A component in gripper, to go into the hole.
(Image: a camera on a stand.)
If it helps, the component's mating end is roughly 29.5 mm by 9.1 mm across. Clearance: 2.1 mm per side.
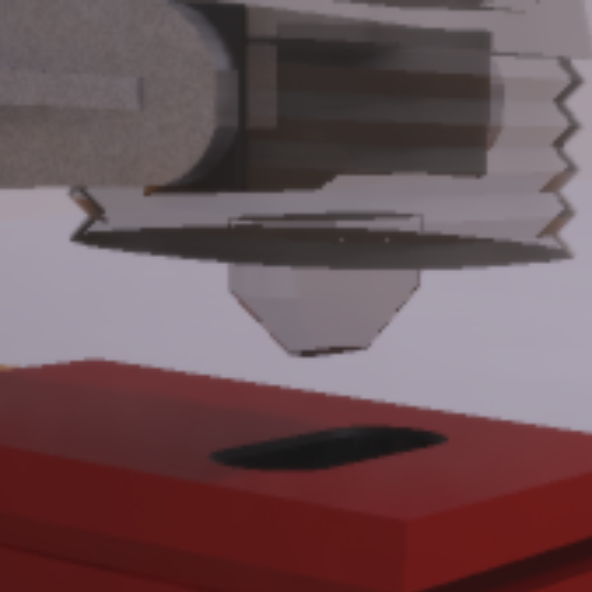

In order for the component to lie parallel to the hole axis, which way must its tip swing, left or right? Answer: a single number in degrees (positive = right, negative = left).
0
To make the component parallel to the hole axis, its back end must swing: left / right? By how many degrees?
0°
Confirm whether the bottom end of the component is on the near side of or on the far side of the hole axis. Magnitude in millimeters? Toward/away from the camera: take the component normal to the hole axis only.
Can't tell exactly from this view: somewhere between 1 mm to the near side and 10 mm to the far side. A closer look or another angle would help.
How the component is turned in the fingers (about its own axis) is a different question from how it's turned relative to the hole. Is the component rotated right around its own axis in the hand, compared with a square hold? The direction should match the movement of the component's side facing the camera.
no
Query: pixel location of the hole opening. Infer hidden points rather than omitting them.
(333,447)
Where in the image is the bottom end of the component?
(327,351)
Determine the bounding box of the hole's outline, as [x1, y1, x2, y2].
[218, 427, 438, 469]
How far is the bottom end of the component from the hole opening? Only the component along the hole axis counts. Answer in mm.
11 mm
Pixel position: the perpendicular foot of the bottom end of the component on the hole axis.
(334,353)
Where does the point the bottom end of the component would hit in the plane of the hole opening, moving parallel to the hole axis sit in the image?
(326,444)
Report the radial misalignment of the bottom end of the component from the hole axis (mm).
1 mm
